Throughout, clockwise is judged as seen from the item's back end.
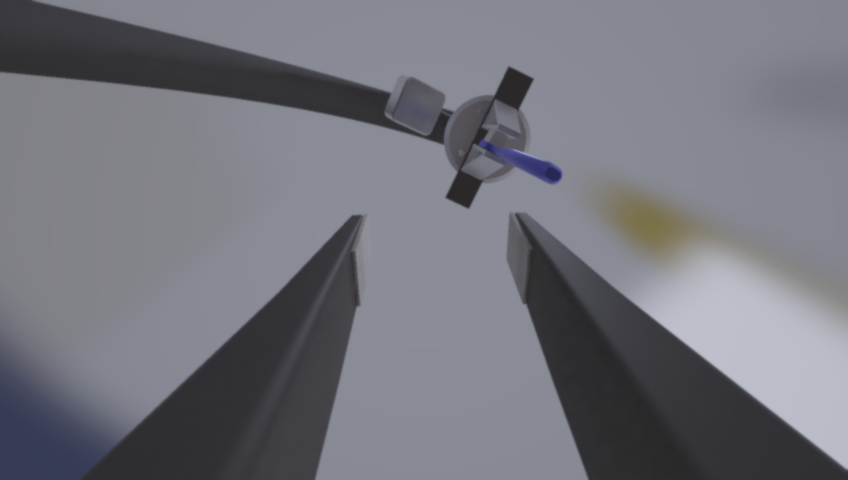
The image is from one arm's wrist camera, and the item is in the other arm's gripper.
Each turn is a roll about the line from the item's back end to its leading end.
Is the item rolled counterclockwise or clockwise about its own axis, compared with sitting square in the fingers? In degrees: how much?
counterclockwise, 6°
